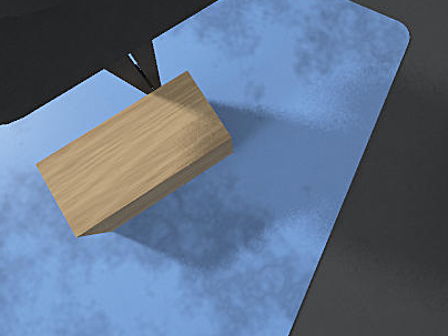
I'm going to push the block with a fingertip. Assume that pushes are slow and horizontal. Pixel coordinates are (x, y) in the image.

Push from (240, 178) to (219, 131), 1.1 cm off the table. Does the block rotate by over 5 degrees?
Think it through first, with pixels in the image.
In the image, it goes mostly up.
The center of mass is at (146, 157). Projected to the push's height, it's at (153, 161).
The push's line passes right of the center of mass.
Pushing up, right of the center of mass, turns it counterclockwise.
Answer: Yes.
